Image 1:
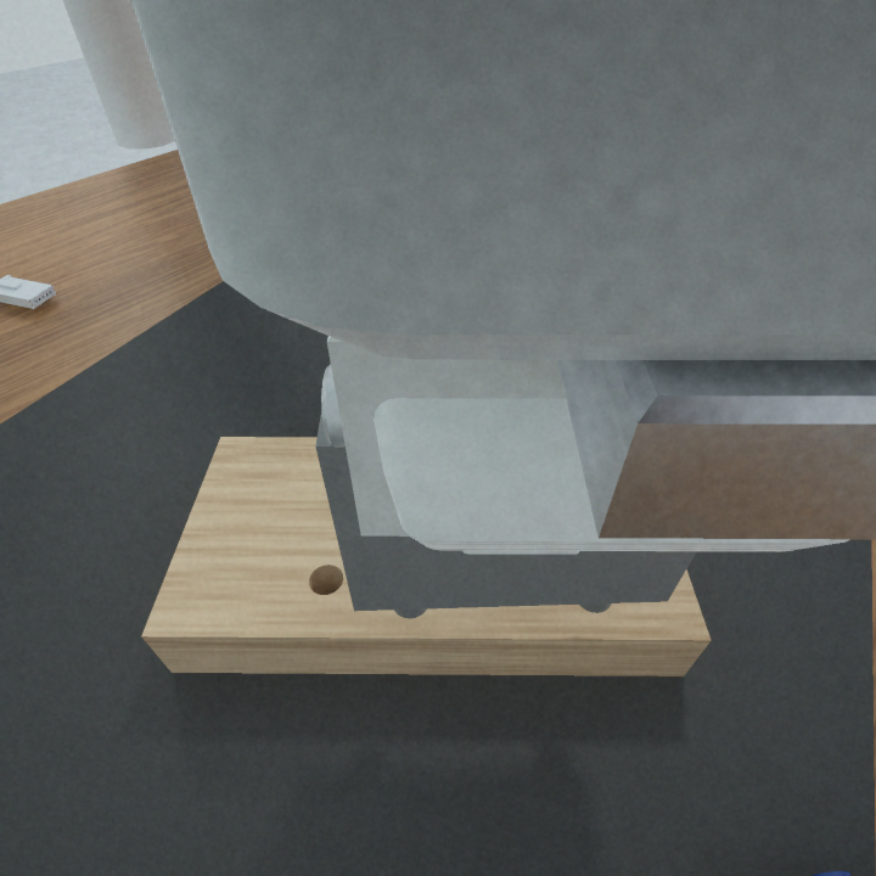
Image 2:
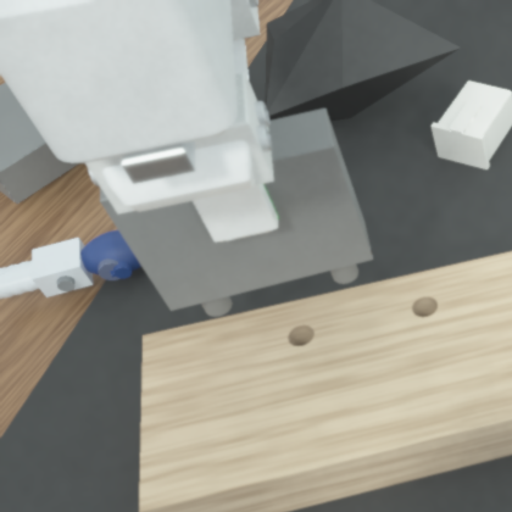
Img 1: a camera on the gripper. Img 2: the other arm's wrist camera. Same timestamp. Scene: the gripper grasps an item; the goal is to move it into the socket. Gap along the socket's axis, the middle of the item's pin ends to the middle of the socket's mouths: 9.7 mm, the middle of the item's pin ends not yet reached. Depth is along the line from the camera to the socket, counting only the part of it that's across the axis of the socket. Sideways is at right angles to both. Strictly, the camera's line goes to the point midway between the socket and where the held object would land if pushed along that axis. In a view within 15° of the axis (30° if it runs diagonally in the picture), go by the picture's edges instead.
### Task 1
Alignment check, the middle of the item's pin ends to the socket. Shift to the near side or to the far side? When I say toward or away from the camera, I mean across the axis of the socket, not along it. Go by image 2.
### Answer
near side
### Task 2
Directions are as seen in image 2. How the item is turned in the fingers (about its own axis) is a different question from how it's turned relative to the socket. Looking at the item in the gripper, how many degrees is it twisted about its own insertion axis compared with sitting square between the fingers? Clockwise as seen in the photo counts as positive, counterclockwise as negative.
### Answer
-2°
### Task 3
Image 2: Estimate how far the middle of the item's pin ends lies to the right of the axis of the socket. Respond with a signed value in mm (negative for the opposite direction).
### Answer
-17.7
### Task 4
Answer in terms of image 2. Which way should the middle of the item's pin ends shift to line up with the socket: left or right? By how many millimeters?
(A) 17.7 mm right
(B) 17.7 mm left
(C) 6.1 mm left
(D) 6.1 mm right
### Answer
A
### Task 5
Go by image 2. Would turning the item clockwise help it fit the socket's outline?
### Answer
Yes.
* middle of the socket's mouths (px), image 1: [407, 580]
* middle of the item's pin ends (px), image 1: [501, 599]
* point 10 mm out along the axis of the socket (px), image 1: [405, 556]
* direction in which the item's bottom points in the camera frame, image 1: [0.01, 0.70, 0.71]
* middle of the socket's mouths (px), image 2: [363, 321]
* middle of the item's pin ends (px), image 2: [283, 291]
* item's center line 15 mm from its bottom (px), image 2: [267, 257]
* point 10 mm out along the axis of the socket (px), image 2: [355, 300]
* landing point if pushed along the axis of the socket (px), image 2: [293, 311]
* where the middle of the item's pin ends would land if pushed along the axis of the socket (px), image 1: [498, 622]
